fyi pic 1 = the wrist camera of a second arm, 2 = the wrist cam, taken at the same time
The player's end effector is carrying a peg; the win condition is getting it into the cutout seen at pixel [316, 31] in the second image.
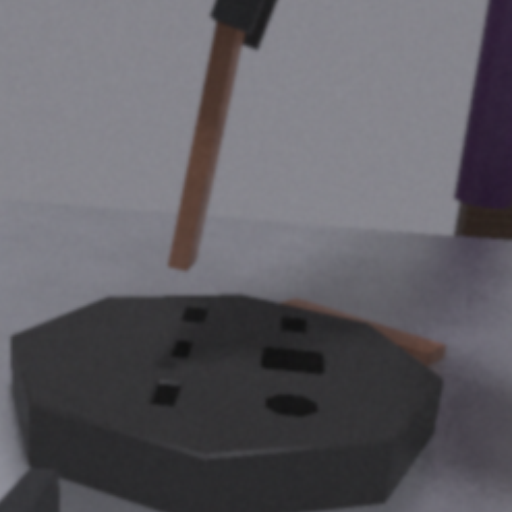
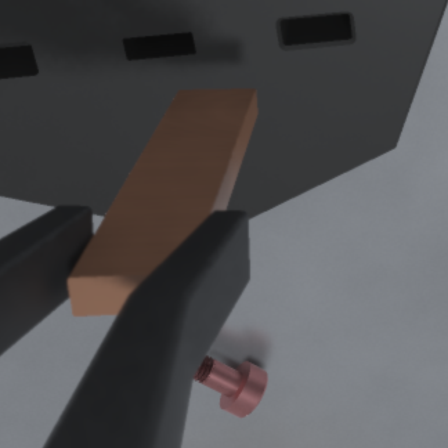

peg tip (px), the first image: [182, 263]
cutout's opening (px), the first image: [166, 392]
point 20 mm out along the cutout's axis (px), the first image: [169, 326]
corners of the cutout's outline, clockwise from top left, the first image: [158, 380], [181, 382], [173, 405], [149, 402]
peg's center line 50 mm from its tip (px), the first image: [218, 89]
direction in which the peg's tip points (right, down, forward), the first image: [-0.23, 0.91, 0.34]
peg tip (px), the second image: [218, 102]
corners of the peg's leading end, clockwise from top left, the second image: [177, 89], [256, 88], [258, 115], [180, 116]
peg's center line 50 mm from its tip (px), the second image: [169, 209]
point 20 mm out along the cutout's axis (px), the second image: [315, 67]
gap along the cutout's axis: 33.0 mm
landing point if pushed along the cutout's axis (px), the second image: [232, 38]
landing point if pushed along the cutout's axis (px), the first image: [176, 367]
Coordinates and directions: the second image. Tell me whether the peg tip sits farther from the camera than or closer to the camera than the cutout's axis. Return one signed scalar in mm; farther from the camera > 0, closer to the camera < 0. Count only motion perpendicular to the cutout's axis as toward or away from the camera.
4.5
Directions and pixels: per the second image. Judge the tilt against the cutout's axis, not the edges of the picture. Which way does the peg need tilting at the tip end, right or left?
Left
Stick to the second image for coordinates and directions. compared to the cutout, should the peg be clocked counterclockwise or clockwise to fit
counterclockwise
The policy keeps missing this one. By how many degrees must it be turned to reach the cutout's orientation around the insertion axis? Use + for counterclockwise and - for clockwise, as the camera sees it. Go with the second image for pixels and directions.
4°
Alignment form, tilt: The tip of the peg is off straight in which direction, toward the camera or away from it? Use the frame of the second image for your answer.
The tip is off straight by 7° away from the camera.
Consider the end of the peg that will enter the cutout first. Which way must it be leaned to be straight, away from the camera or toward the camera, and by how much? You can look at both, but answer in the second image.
Toward the camera, 7°
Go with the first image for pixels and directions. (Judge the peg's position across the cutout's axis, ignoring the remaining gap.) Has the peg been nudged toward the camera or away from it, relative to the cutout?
Away from it
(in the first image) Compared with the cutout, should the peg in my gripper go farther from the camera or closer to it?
It should go closer to the camera.
